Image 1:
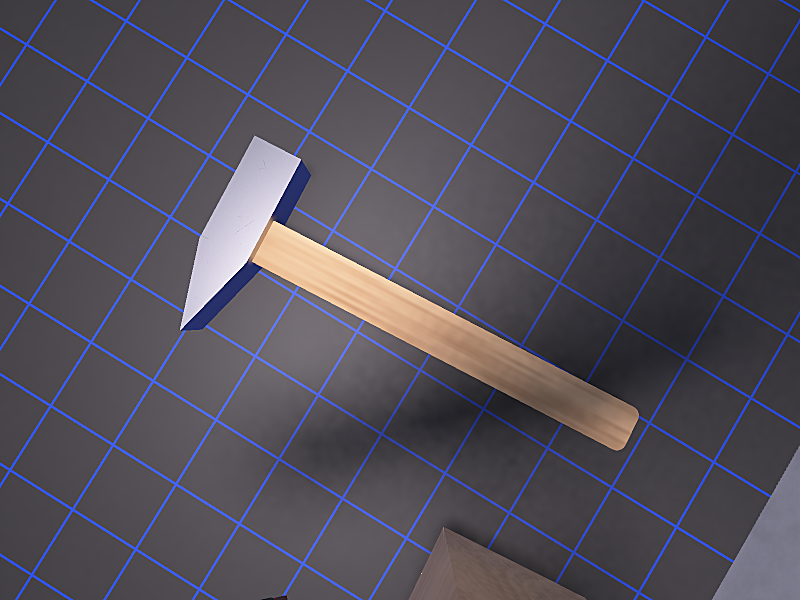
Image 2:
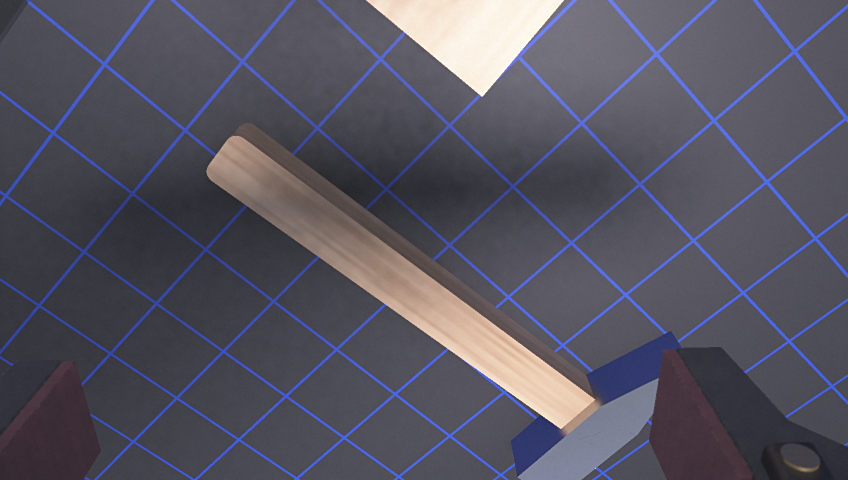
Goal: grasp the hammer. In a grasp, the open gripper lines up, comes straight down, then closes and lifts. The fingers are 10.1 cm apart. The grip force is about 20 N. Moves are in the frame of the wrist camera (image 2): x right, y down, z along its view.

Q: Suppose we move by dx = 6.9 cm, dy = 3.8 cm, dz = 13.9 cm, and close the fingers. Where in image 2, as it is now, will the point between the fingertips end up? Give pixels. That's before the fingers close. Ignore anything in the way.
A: [577, 411]

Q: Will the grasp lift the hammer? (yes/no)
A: yes
